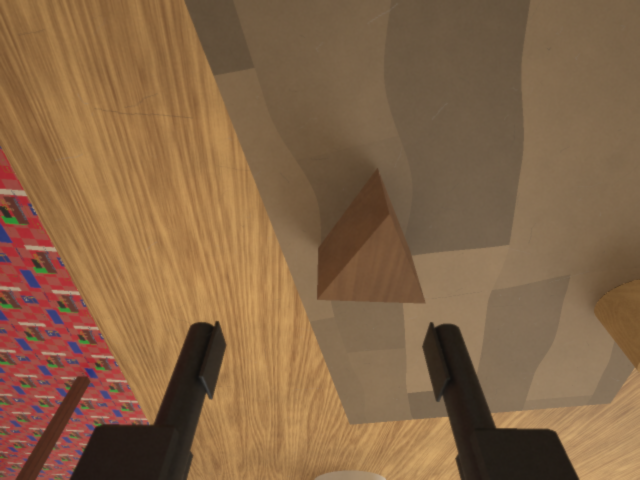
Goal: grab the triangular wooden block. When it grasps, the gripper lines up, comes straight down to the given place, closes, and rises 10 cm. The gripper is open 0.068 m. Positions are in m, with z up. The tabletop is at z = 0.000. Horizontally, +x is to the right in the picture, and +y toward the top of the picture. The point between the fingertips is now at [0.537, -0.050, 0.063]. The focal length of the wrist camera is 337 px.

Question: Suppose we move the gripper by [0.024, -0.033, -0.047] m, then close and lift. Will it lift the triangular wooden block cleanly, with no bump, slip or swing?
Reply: No.
